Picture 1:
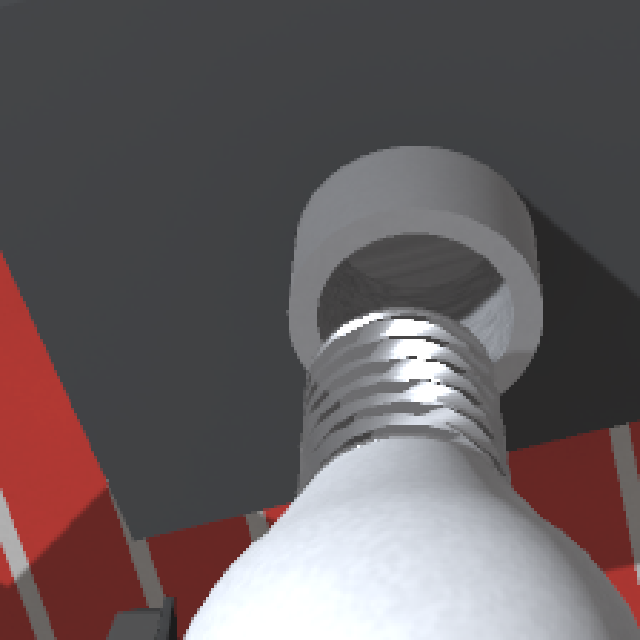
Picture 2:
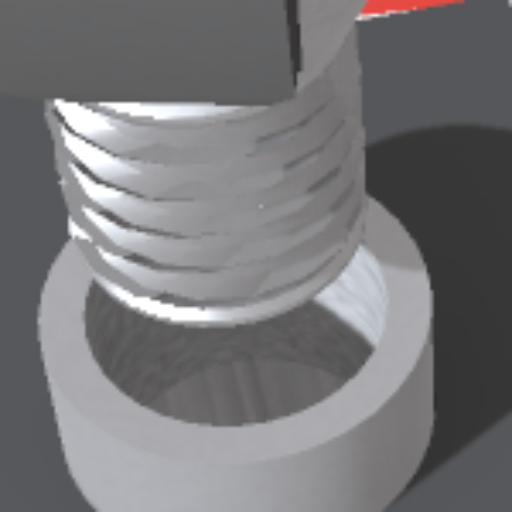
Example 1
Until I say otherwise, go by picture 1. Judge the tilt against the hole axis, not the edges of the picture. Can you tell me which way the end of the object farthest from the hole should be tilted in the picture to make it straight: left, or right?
Left

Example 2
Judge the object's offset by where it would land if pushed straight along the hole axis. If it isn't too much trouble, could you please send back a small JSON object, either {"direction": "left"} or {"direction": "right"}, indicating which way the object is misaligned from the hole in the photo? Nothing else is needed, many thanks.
{"direction": "left"}

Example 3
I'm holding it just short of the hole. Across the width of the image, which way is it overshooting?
To the left.
